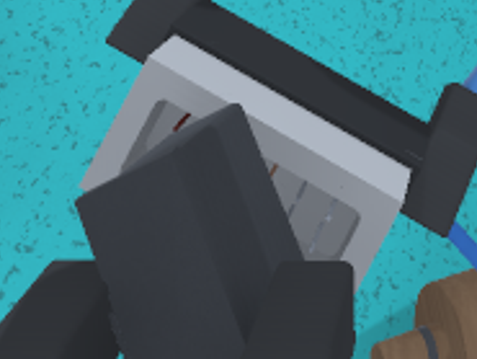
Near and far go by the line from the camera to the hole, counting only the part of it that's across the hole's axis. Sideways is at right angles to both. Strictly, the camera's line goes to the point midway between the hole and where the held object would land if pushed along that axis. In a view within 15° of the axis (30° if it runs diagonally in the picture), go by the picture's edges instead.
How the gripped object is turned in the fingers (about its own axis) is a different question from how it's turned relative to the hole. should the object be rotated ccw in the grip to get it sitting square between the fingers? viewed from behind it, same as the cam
no
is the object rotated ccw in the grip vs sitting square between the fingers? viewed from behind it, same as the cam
yes
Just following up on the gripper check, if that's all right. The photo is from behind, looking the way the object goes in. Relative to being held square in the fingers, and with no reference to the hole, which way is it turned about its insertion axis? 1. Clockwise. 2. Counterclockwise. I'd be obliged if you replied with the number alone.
2
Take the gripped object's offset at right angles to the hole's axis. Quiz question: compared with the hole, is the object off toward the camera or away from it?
Away from it
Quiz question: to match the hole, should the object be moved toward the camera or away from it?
Toward it
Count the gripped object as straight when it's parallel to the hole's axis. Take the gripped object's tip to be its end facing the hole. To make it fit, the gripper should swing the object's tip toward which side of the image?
Left
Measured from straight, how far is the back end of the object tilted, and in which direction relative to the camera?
3°, toward the camera
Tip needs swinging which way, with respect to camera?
Toward the camera.
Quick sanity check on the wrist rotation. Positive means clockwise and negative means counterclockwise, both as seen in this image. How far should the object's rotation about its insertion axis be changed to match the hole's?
-35°
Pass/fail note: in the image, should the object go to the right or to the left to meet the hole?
To the left
